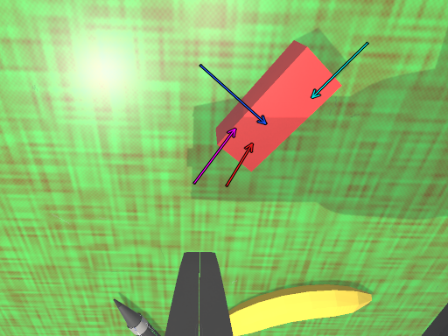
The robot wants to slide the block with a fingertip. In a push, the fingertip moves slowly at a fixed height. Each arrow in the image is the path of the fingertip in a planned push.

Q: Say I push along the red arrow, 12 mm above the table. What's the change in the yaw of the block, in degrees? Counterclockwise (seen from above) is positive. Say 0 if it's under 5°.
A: 0
